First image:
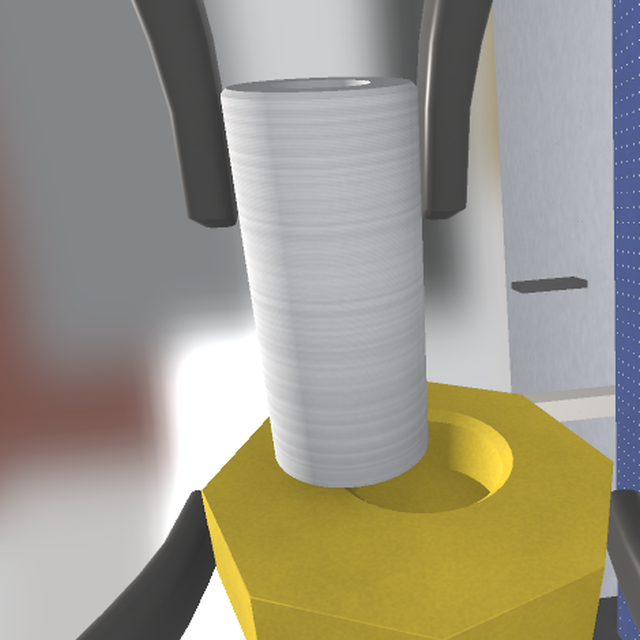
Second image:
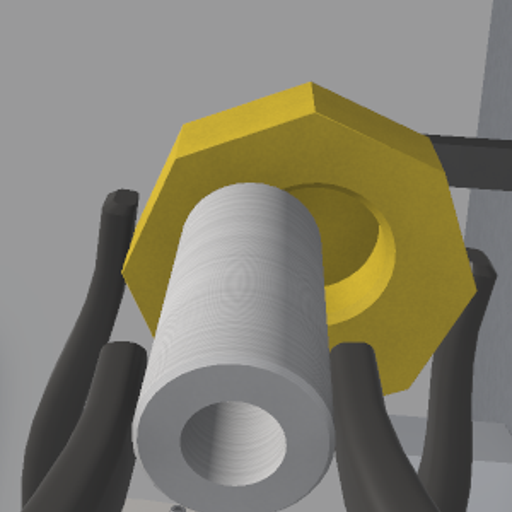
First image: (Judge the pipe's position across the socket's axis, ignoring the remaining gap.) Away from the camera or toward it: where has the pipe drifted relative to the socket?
Away from it
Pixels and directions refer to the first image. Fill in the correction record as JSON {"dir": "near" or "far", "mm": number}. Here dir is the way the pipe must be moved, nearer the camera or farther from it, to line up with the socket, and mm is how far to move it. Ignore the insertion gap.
{"dir": "near", "mm": 2.2}
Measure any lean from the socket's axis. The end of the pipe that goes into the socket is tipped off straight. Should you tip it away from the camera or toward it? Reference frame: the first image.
away
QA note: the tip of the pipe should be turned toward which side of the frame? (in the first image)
Left
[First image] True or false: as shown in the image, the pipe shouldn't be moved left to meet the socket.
True
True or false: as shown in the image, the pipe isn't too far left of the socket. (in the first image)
False
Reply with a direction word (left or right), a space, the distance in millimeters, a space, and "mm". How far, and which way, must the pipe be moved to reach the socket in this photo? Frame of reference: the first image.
right 14.5 mm
